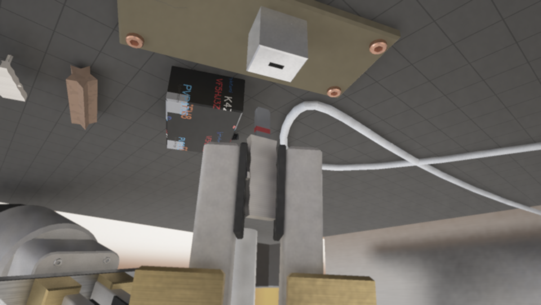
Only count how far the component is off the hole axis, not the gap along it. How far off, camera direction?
8.0 mm too far from the camera.
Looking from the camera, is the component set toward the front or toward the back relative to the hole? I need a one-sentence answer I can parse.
It is set toward the back.
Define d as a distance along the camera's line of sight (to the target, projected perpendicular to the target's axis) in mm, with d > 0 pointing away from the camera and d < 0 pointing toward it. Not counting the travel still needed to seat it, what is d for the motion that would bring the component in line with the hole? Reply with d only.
-8.0
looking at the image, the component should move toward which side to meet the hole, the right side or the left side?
the right side
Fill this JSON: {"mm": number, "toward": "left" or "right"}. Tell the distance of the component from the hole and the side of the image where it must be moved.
{"mm": 4.0, "toward": "right"}
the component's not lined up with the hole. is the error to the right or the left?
to the left
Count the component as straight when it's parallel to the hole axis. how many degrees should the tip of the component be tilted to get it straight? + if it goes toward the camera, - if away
+3°
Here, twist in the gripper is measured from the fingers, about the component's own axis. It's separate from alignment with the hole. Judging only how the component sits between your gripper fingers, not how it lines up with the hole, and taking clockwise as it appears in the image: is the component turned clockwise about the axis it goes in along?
Yes
